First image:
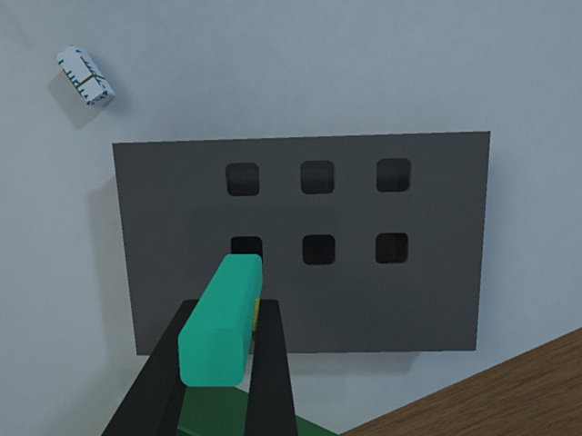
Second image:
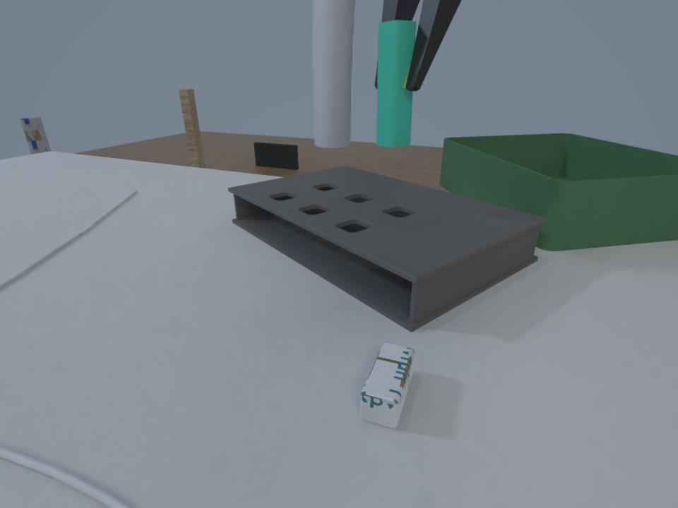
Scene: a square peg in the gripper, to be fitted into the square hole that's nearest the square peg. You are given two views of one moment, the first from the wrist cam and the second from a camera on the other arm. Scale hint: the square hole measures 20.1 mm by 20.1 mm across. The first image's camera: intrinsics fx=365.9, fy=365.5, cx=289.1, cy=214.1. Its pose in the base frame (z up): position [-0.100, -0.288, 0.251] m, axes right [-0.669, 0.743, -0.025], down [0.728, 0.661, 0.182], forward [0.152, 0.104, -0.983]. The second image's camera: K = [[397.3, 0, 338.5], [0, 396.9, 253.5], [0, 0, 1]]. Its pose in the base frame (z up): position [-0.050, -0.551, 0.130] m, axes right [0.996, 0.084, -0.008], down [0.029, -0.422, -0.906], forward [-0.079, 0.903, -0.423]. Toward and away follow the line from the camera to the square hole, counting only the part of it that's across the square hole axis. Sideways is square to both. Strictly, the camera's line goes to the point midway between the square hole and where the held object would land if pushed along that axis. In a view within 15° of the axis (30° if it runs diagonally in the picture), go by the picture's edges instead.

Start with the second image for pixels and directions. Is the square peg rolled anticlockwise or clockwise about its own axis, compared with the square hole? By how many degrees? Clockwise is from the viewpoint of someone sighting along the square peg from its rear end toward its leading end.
Clockwise, 2 degrees
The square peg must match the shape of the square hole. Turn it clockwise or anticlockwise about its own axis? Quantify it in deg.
Anticlockwise, 2 degrees
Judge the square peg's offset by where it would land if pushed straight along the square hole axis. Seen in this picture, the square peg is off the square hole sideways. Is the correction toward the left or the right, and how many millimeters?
Toward the right, 7 mm
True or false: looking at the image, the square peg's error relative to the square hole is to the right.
False
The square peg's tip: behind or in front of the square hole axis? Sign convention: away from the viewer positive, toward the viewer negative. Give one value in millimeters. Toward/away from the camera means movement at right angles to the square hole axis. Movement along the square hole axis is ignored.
1
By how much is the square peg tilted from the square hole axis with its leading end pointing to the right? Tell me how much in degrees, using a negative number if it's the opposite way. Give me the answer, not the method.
1
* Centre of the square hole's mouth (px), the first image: (246,252)
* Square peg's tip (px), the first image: (243,272)
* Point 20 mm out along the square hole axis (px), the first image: (241,262)
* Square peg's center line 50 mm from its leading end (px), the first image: (225,320)
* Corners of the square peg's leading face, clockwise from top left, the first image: (223,254), (261,254), (262,290), (224,290)
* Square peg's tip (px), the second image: (393,144)
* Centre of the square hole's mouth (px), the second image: (399,211)
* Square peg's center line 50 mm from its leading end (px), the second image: (395,64)
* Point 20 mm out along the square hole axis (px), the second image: (400,185)
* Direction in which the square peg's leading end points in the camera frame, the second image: [0.02, 0.91, 0.41]
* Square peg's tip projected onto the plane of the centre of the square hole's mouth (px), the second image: (390,210)
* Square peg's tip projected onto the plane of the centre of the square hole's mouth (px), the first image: (254,246)
